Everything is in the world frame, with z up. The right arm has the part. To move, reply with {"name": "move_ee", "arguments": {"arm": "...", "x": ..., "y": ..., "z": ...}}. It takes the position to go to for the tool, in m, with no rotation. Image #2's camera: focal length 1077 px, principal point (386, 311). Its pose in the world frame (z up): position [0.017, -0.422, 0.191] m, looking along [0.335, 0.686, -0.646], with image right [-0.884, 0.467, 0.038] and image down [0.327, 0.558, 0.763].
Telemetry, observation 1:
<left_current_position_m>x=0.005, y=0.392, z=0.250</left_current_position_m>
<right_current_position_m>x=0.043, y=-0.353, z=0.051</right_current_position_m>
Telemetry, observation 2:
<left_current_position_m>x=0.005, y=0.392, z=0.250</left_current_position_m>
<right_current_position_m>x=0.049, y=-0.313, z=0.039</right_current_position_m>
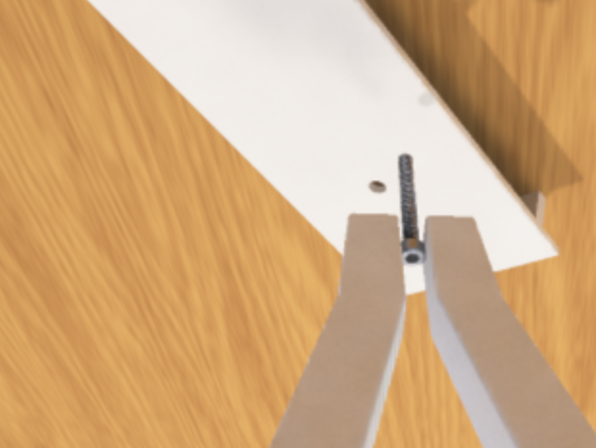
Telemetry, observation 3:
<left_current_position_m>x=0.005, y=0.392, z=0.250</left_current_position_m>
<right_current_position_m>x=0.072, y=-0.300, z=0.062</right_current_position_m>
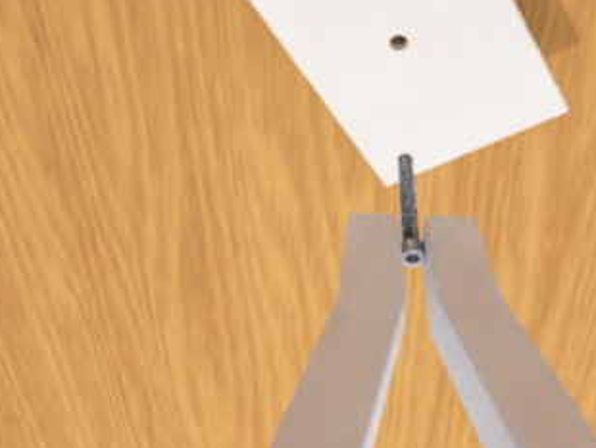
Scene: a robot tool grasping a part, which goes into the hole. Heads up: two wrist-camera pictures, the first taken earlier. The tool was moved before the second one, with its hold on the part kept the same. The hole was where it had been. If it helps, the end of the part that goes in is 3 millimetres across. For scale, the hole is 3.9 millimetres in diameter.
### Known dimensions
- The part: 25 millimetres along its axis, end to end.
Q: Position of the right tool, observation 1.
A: x=0.043, y=-0.353, z=0.051
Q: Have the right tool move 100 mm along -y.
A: {"name": "move_ee", "arguments": {"arm": "right", "x": 0.072, "y": -0.400, "z": 0.062}}
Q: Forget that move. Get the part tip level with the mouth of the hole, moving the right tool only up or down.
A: {"name": "move_ee", "arguments": {"arm": "right", "x": 0.072, "y": -0.300, "z": 0.030}}
